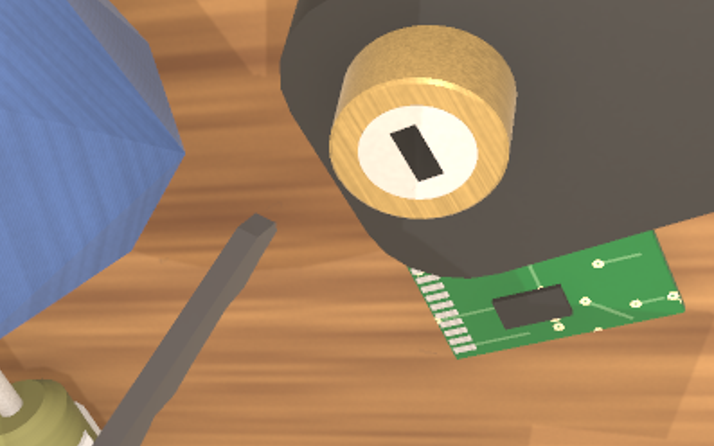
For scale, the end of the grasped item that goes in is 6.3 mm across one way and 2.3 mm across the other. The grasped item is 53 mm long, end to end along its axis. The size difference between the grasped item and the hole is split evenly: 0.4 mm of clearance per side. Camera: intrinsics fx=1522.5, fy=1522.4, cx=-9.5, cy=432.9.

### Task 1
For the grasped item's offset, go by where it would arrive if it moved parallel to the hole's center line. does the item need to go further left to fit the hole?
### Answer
no
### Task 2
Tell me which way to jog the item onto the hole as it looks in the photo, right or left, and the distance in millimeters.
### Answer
Right, 13.1 millimeters
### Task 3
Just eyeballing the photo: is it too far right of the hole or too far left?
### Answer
It's too far left.
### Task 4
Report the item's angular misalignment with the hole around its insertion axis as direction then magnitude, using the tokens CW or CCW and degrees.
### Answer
CW 34.1
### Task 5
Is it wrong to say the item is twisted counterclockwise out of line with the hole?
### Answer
Yes
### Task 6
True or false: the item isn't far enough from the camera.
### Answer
True
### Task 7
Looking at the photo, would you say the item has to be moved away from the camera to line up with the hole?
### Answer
Yes
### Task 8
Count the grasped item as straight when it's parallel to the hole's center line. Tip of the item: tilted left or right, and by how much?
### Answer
Right by 18.8°
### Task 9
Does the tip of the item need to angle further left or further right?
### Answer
Further left
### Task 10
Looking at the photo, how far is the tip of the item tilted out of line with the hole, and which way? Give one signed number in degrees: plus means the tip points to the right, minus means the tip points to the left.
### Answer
18.8°
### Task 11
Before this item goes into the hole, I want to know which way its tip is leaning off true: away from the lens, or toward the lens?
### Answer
Toward the lens
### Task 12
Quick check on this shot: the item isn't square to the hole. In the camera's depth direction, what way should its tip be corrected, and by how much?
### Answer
Away from the camera, 25.9°
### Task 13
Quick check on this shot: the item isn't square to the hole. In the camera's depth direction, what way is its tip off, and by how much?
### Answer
Toward the camera, 25.9°
